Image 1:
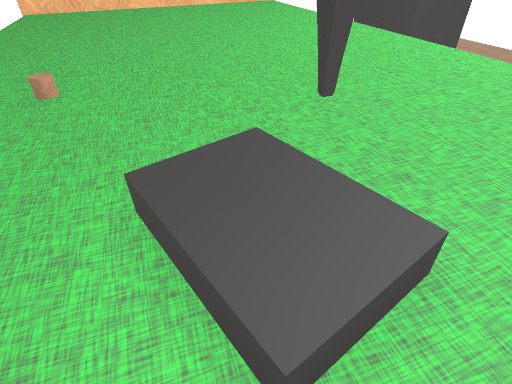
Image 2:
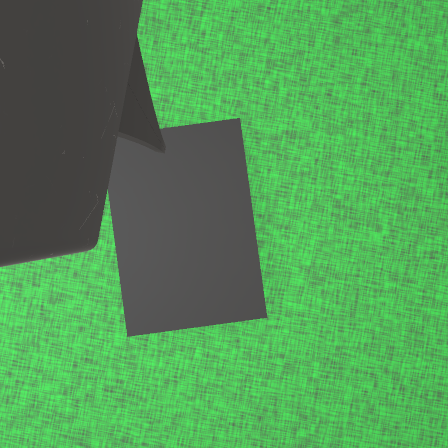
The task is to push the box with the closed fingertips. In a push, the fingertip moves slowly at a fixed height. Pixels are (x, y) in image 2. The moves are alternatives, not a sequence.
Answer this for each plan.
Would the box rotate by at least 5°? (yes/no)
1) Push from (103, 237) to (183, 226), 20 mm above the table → no
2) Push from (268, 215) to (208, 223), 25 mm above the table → no
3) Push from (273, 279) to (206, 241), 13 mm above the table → yes
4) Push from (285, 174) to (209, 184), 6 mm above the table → yes
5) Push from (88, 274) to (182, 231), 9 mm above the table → no
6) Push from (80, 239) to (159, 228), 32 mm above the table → no
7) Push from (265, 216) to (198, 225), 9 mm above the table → no
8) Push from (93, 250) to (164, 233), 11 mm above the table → no
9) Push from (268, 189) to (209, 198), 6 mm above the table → yes
